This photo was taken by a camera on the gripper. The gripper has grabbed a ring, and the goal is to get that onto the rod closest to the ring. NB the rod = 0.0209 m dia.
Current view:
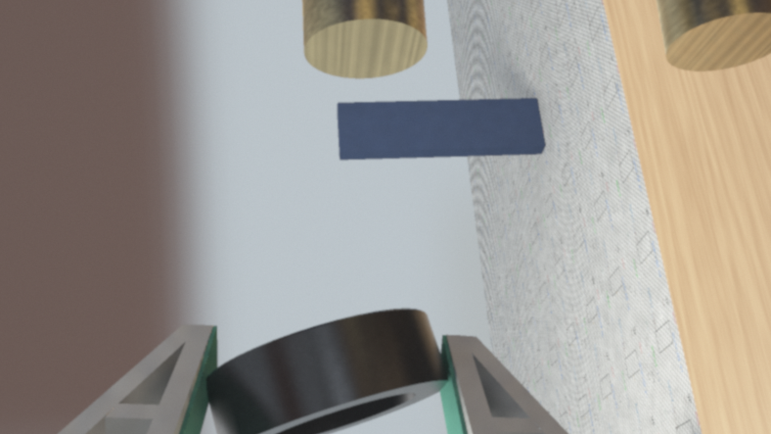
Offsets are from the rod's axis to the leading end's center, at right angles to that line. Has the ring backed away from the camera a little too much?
Yes
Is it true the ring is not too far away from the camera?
No
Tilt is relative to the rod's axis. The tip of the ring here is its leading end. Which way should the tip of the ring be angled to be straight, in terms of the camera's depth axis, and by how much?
Toward the camera, 2°
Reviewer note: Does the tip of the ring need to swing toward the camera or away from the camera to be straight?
The tip needs to swing 2° toward the camera.
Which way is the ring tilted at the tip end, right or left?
Left
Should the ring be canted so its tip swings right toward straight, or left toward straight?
Right
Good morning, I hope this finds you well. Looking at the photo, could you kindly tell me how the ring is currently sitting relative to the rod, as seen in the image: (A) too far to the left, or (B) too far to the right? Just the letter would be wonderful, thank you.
A
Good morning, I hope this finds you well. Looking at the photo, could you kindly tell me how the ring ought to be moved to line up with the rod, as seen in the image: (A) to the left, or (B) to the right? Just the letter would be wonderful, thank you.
B
